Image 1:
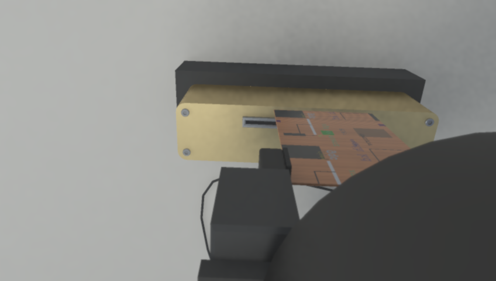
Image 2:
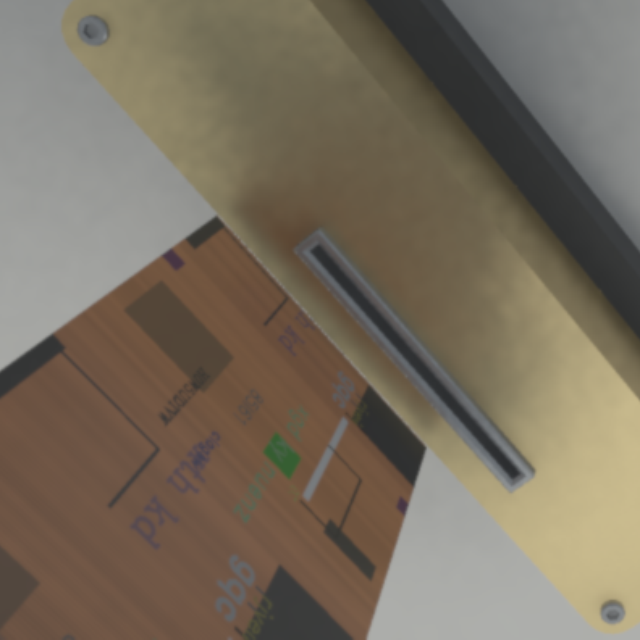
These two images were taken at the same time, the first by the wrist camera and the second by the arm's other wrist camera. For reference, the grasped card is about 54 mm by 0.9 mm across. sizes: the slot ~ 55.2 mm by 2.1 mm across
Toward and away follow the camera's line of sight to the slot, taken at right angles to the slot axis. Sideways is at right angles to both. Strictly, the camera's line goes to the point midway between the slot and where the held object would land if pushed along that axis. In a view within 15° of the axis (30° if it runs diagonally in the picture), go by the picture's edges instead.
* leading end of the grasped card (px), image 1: [322, 112]
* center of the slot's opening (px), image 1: [294, 124]
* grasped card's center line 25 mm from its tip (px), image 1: [332, 126]
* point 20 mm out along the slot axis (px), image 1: [298, 138]
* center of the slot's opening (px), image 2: [418, 367]
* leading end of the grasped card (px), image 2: [324, 336]
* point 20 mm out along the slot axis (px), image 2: [401, 418]
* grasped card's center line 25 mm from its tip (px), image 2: [281, 400]
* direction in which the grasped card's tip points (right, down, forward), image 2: [0.03, -0.30, 0.95]
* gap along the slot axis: 1 mm
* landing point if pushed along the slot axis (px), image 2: [325, 333]
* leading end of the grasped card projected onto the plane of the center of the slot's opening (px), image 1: [322, 111]
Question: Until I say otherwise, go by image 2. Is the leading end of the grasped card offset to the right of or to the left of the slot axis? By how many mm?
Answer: left, 17 mm
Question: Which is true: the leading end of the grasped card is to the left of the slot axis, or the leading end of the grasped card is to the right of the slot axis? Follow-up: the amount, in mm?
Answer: left, 17 mm
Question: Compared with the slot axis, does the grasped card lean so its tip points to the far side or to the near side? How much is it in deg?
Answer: near side, 2°
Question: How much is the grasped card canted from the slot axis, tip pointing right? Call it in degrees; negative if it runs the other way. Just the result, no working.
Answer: 1
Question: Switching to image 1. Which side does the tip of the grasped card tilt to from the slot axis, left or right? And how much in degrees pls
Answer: left, 1°
